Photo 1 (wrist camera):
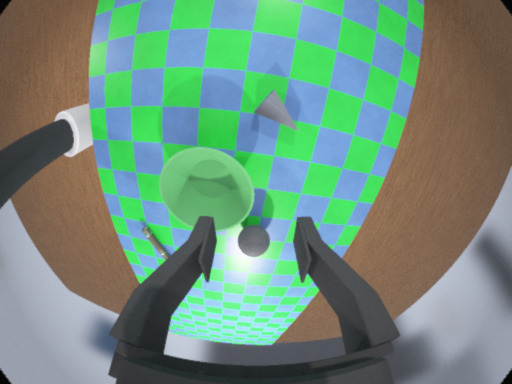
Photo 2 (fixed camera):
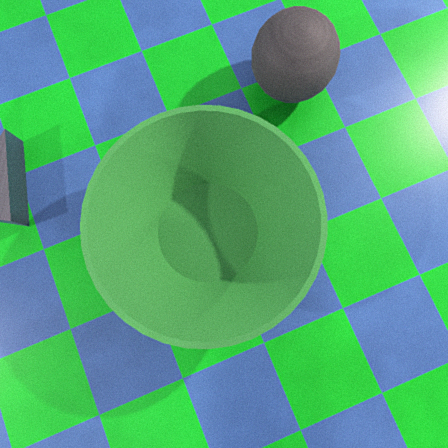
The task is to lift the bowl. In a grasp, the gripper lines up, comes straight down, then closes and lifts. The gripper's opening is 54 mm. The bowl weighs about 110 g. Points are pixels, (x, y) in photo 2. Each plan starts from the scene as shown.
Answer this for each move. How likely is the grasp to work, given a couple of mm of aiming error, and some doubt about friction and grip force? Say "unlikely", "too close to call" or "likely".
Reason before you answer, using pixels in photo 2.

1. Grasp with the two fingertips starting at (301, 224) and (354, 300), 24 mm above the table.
Way in: a finger hits the bowl at (325, 207).
Answer: unlikely

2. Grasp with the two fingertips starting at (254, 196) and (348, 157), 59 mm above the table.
Way in: clear.
Between the pads: nothing. They close 10 mm short of it.
Answer: unlikely
